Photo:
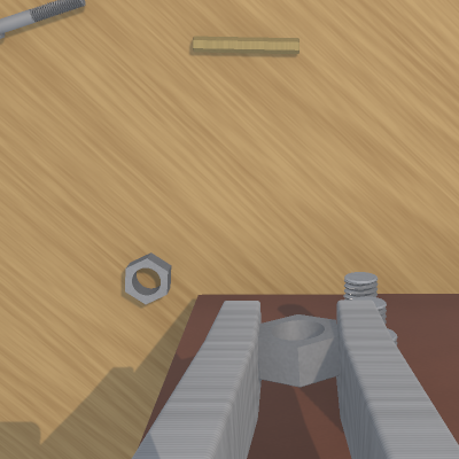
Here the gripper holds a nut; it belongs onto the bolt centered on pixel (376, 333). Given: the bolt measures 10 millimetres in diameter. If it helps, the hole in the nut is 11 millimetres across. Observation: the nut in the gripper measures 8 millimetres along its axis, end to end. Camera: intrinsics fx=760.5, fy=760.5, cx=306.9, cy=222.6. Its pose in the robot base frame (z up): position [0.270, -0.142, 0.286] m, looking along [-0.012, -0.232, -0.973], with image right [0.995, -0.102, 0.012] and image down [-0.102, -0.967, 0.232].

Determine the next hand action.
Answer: Tilt the nut's rear end 3 deg right, pivoting on its leading end. Shift the nut 16.7 mm right and 21.3 mm farther from the camera. Then slide it straight on.

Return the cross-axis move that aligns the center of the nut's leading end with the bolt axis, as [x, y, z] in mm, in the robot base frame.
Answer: [17.8, -1.8, -20.3]

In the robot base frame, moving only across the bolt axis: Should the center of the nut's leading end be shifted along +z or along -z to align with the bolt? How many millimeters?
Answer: 20.3 mm -z

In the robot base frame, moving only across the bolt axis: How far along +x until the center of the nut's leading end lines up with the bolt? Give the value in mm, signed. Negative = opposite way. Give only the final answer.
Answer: 17.8

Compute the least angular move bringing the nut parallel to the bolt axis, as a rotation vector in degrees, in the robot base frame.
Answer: [0, 0, -3]

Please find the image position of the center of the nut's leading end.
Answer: [300, 368]

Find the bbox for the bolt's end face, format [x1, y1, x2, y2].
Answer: [355, 326, 397, 341]

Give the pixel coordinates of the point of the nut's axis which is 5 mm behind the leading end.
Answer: [298, 345]

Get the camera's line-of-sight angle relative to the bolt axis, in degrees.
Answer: 68

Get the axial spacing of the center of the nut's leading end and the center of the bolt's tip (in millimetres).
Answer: 0.5

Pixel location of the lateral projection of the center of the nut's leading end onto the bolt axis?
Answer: [376, 331]

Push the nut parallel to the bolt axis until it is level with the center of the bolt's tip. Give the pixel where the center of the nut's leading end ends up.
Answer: [300, 370]
